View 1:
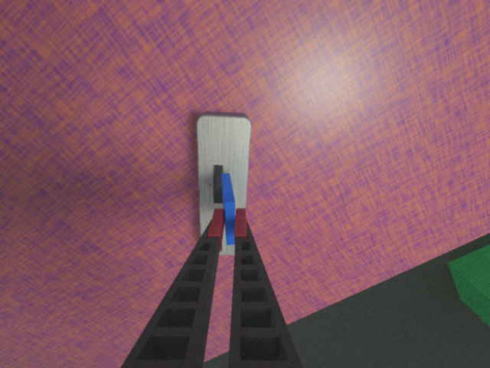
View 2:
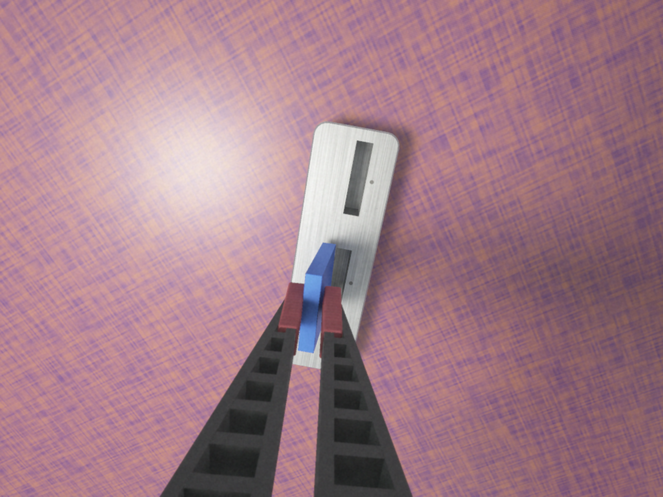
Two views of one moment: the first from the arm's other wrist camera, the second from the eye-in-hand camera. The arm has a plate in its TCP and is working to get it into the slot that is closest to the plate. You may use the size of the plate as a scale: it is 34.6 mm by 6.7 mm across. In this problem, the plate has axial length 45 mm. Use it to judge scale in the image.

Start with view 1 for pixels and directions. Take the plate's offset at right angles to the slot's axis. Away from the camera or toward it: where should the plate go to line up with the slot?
Toward it

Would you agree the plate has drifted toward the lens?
No

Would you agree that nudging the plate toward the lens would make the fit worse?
No

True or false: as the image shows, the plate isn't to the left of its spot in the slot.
True

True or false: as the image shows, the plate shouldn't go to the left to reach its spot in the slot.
False

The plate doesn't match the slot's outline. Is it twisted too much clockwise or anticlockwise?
anticlockwise

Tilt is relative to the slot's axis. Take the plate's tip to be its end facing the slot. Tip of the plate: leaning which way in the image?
Left

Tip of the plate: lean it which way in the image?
Right

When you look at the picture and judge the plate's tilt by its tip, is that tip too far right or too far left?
The tip is too far left.
